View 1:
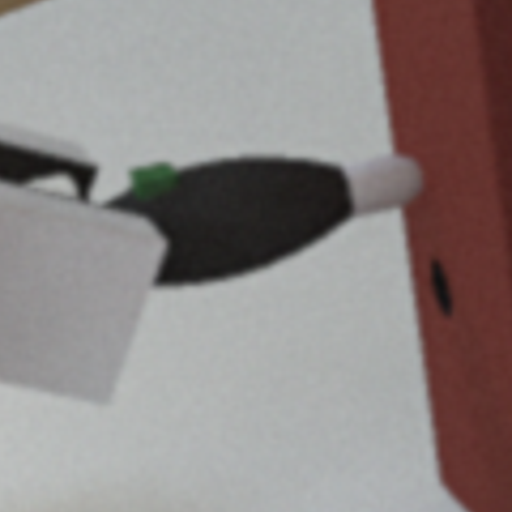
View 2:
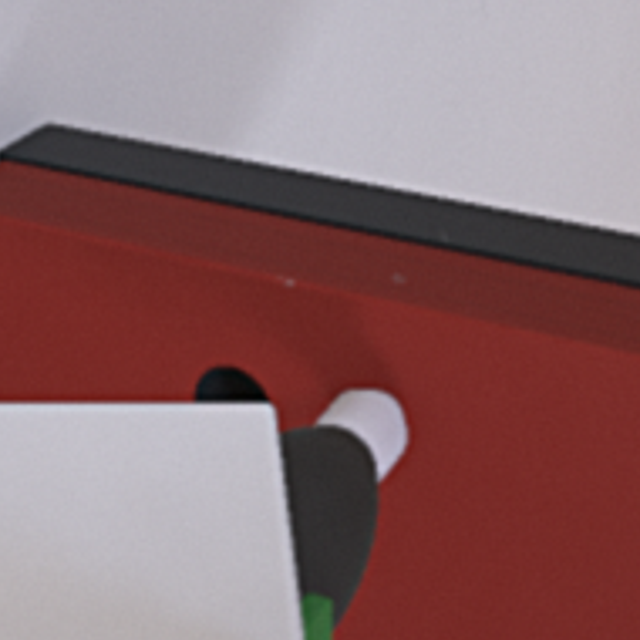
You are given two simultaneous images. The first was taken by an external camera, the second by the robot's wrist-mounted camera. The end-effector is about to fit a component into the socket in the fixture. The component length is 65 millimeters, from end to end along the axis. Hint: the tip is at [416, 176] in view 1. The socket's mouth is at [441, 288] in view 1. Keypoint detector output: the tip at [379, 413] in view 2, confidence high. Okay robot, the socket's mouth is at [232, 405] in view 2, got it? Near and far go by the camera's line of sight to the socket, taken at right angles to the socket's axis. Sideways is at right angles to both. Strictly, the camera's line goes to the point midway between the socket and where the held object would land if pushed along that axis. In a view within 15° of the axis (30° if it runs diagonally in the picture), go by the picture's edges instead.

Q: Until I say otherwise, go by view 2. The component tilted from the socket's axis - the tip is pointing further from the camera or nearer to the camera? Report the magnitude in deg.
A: 2 deg further
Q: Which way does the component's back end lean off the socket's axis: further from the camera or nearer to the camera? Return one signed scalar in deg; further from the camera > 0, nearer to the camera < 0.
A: -2
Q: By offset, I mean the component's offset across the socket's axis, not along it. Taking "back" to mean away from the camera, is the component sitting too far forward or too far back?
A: too far forward
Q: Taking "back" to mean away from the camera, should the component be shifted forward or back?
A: back
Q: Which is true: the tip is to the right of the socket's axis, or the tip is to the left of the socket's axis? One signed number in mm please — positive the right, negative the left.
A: 8.8
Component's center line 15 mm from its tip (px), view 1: [294, 203]
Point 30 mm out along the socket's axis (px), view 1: [197, 353]
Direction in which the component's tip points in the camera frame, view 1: [0.94, -0.17, 0.31]
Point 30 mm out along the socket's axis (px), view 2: [40, 588]
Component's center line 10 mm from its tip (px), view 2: [332, 470]
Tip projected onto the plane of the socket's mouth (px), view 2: [380, 412]
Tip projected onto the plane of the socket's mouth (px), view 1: [418, 175]
